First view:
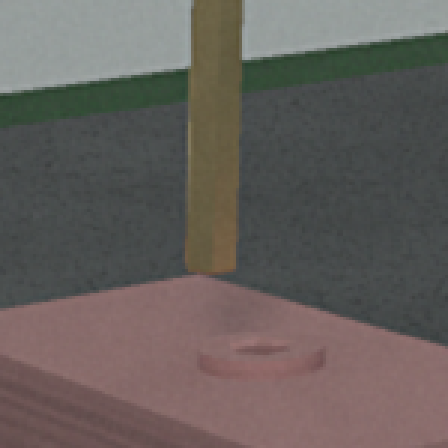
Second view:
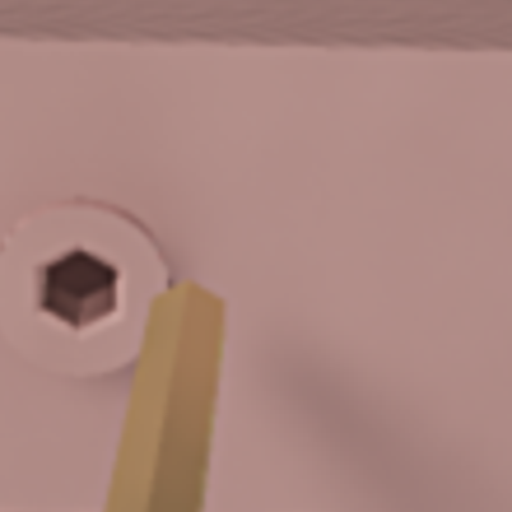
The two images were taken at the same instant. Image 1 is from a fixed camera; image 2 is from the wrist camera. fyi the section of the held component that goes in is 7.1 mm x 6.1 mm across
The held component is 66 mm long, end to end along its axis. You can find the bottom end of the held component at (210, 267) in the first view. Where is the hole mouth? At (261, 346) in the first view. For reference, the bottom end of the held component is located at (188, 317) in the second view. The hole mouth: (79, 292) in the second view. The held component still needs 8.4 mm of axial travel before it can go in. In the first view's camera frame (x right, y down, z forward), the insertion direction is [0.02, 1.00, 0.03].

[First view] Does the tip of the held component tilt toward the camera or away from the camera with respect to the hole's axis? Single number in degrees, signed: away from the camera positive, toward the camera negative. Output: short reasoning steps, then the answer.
If it were straight, the held component would be seen about 78° from end-on
It's seen about 74° from end-on
Its rear end leans 78 - 74 = 4° toward the camera, so its tip points away from the camera
So: +4
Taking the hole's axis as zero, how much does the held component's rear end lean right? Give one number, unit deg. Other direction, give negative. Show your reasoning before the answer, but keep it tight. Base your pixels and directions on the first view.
Tip at (210, 267)
30 mm back along its center line: (216, 34)
If it were straight, that would be at (206, 31)
The difference has a component of 10.6 px right
At about 7.97 px/mm, that's 10.6 / 7.97 = 1.3 mm
Its rear end leans asin(1.3 / 30) = 2° that way, so its tip points left
So: +2
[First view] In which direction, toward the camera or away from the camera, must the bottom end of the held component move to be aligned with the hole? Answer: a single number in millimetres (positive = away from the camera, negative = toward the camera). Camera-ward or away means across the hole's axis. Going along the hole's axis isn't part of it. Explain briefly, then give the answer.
The first view: tip at (210, 267), hole at (261, 346)
The second view: tip at (188, 317), hole at (79, 292)
Let g be the gap along the axis, d the offset away from the first view's camera, and s the offset to the right in the first view
s ≈ -6.2 mm
In the first view it looks 9.9 mm out along the axis: 0.97 g + 0.24 d = 9.9
In the second view it looks 9.2 mm across the axis (right is positive): 0.86 d - 0.51 s = 9.2
Solving: g = 8.5 mm, d = 7.0 mm
So: -7.0
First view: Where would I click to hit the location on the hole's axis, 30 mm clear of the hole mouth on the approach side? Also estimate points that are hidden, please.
(256, 105)
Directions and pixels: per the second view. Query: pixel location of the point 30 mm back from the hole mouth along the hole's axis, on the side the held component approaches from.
(68, 433)
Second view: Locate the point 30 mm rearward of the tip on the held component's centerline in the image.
(162, 469)
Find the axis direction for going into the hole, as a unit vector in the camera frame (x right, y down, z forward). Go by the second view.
[0.00, -0.22, 0.98]
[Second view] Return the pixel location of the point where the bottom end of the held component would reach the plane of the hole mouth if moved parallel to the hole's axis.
(186, 282)
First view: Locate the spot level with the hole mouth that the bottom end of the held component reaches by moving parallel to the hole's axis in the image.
(211, 334)
